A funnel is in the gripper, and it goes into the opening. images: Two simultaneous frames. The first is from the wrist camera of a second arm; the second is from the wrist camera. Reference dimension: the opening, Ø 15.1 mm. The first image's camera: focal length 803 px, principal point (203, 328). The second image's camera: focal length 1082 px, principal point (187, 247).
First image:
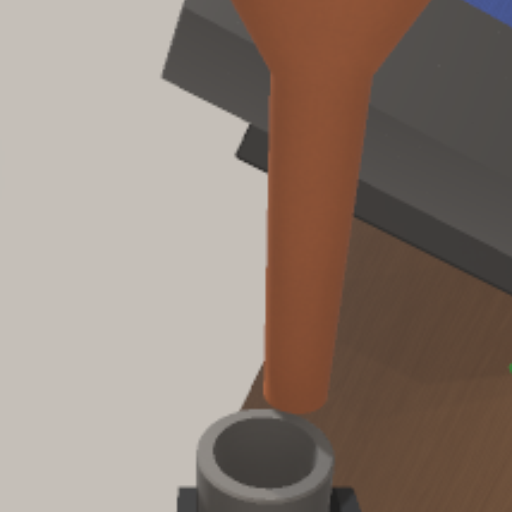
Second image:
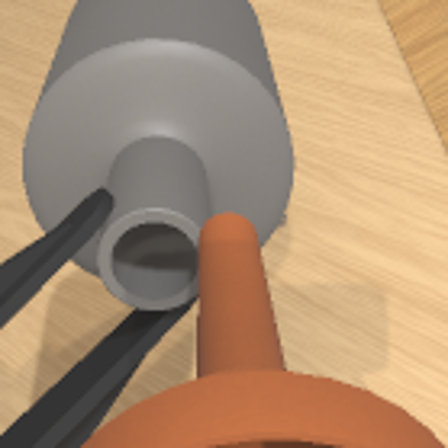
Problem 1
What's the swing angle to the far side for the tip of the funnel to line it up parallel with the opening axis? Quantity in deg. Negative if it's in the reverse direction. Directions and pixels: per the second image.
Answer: 0.0
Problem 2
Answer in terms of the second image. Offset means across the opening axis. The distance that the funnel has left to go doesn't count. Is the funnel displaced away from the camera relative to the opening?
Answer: No
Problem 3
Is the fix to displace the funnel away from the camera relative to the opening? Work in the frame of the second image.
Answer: Yes
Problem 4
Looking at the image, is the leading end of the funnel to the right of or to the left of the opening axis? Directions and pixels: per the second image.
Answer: Right
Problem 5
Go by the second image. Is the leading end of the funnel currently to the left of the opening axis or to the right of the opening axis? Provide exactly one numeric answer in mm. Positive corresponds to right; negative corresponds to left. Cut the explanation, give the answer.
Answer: 12.6
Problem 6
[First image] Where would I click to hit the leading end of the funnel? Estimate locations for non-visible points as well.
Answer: (295, 393)
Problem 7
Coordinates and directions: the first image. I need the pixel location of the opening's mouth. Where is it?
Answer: (265, 451)
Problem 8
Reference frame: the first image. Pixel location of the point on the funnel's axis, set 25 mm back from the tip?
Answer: (306, 252)
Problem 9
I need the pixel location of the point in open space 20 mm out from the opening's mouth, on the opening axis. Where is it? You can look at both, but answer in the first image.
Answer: (271, 337)
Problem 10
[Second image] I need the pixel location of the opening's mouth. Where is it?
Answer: (154, 261)
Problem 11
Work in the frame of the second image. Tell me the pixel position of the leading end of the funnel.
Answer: (228, 239)
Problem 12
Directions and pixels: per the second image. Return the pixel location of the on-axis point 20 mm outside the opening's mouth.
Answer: (152, 319)
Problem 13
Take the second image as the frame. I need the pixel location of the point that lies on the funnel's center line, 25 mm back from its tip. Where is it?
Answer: (235, 311)
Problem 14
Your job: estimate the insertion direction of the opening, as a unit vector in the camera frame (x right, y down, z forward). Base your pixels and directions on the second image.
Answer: [-0.01, -0.44, 0.90]
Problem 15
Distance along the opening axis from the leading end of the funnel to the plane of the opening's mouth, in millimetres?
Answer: 1.0 mm
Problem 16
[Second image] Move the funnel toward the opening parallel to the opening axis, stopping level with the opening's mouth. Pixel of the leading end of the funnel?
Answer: (227, 237)
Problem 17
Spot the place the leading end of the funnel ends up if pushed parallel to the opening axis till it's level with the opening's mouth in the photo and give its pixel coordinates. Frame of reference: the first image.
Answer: (294, 397)
